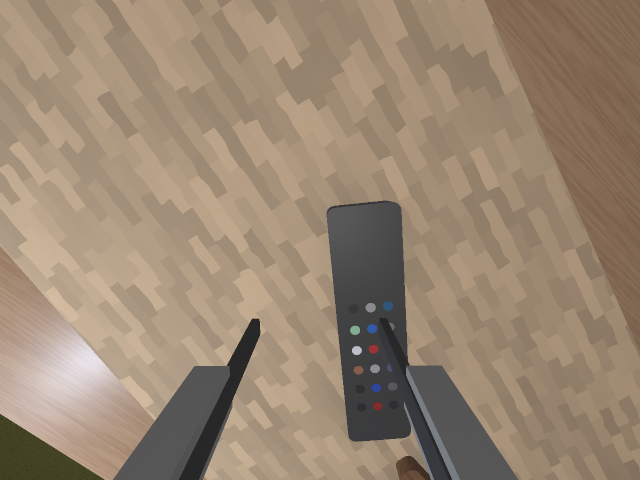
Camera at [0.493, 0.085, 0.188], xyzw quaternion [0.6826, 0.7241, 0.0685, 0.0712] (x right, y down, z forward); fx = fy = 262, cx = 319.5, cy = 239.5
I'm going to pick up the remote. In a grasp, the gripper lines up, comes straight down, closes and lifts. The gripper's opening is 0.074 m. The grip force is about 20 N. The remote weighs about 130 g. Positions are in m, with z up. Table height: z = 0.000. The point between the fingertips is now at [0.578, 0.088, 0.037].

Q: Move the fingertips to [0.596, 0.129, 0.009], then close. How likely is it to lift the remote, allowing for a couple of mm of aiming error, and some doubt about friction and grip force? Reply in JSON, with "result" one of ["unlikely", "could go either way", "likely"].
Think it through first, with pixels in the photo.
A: Open fingertips: [322, 331] and [422, 330]
Their height above the table: 0.009 m
Way in: clear.
The fingers overlap it by 0.010 m from their tips.
Width at the pads: 0.048 m
Once gripped, the pads press on it about 5° from head-on.
Weight: about 130 g
Center of mass: [370, 326], 0.004 m horizontally from the middle of where it's gripped
The pads can hold that.
Answer: {"result": "likely"}

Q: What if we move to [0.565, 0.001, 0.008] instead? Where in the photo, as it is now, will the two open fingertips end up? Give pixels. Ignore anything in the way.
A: [151, 281] and [252, 280]

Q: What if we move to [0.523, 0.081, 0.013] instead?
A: [259, 232] and [369, 231]
